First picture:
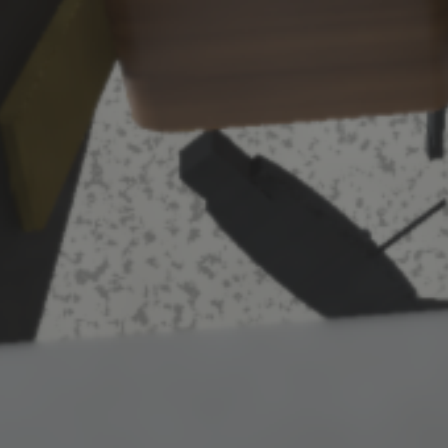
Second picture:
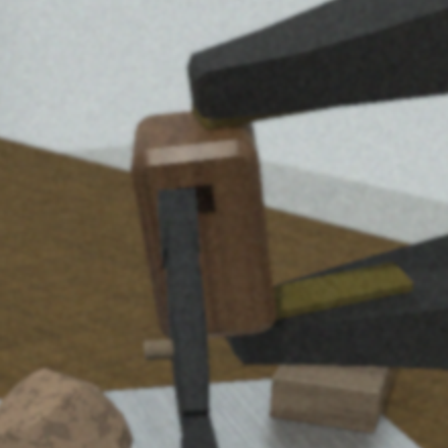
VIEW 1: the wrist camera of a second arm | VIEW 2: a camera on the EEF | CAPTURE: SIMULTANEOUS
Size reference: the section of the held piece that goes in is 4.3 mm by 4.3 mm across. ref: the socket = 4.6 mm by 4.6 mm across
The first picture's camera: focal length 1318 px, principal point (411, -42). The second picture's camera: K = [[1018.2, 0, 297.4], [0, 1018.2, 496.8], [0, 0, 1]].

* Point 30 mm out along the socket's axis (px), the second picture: (200, 308)
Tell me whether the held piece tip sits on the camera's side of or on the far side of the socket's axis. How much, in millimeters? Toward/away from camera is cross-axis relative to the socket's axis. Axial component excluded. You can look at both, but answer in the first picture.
2.9 mm to the far side
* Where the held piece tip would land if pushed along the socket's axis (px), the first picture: (177, 65)
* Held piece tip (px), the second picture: (176, 199)
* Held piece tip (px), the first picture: (195, 150)
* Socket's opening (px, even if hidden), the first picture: (225, 75)
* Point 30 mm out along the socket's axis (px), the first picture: (271, 313)
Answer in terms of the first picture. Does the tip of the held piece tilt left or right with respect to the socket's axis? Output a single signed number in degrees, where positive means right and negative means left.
-33
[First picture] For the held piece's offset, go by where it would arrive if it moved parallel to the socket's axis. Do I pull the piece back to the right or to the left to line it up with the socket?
right
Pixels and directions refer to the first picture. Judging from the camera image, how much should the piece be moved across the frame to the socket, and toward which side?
3.9 mm toward the right
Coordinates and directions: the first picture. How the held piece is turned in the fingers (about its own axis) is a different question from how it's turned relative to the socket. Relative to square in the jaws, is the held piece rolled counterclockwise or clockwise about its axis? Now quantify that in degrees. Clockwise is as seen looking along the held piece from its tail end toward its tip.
10° clockwise
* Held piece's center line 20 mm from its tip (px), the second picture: (189, 349)
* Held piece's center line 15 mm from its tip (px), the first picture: (301, 240)
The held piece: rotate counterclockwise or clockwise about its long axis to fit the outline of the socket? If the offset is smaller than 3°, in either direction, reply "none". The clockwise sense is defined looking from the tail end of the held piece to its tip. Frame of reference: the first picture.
Counterclockwise
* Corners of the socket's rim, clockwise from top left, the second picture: (177, 187), (212, 183), (216, 217), (182, 221)
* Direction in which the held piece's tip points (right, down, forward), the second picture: [-0.11, -0.94, 0.32]
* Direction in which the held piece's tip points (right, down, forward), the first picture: [-0.62, -0.65, -0.45]
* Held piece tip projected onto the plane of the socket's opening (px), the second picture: (176, 170)
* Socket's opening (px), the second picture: (197, 202)
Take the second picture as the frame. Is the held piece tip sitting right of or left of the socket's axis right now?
Left
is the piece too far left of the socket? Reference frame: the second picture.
yes
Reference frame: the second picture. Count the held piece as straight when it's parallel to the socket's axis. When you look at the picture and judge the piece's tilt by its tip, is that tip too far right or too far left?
The tip is too far left.
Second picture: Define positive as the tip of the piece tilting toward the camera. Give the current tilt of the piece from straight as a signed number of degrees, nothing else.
33
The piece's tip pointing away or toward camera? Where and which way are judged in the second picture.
toward
